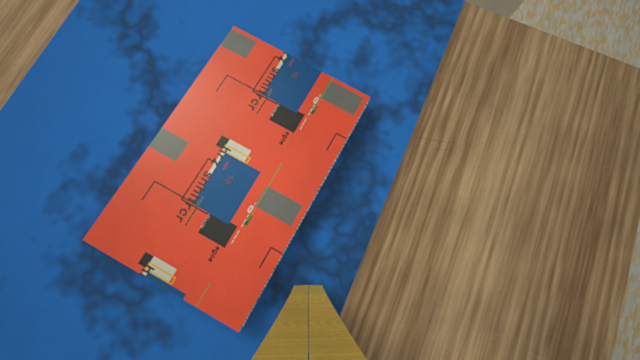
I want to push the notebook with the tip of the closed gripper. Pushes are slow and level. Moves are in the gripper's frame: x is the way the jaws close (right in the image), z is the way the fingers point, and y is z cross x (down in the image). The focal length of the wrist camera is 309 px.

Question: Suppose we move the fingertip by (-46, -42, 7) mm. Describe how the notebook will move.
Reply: It slides, and turns clockwise by about 20° (seen from above).

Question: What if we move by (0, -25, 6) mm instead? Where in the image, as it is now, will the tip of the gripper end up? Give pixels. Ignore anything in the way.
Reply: (307, 246)

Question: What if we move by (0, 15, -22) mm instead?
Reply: (308, 352)

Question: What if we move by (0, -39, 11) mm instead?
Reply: (307, 220)
